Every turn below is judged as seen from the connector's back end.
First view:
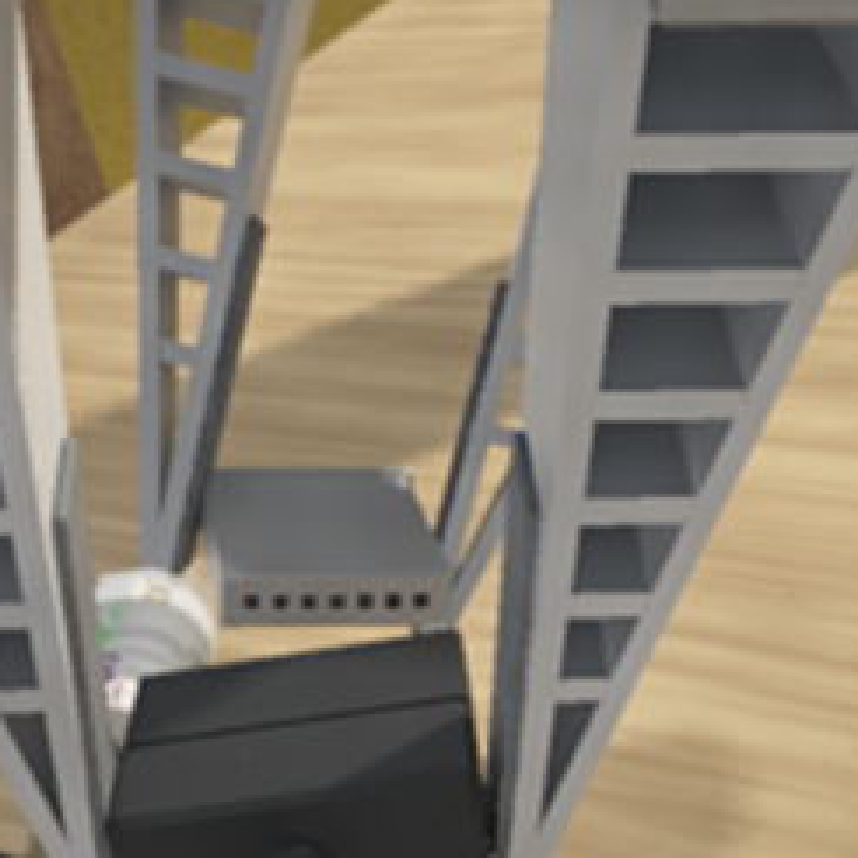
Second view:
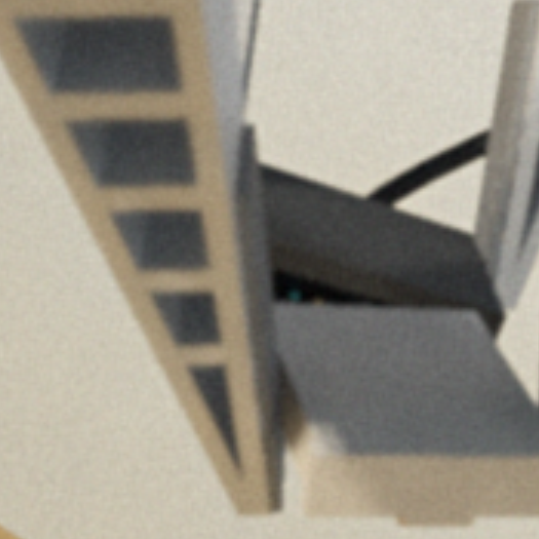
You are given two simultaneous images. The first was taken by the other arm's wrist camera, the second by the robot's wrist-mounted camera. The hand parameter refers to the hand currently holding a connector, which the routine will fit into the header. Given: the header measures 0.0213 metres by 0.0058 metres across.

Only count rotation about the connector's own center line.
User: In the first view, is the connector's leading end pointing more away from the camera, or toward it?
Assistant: toward
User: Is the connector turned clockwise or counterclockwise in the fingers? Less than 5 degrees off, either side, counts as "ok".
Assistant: clockwise
